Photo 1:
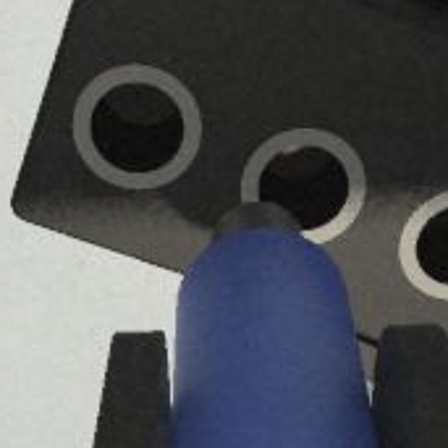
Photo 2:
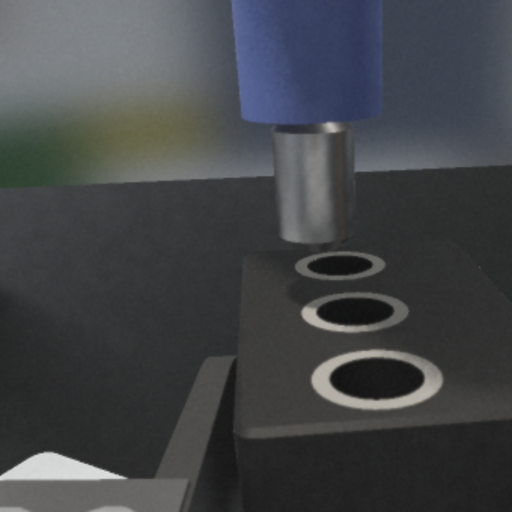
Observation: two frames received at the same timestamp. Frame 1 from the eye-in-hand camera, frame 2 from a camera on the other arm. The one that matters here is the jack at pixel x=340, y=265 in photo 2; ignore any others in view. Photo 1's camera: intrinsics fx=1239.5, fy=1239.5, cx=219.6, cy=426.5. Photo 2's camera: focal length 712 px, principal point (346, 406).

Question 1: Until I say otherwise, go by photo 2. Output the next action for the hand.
Move the held round plug 2.7 mm right and 14.0 mm away from the camera. Then guide it straight in.
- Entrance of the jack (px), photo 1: (137, 128)
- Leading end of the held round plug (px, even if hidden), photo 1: (256, 239)
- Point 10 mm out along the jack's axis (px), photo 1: (132, 167)
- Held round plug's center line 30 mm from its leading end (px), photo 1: (270, 406)
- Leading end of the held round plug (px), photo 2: (317, 243)
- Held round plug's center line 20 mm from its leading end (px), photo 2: (309, 51)
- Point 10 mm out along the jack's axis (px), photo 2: (337, 191)
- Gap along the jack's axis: 7.1 mm
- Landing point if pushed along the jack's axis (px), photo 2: (320, 301)
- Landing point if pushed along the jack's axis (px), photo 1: (254, 209)
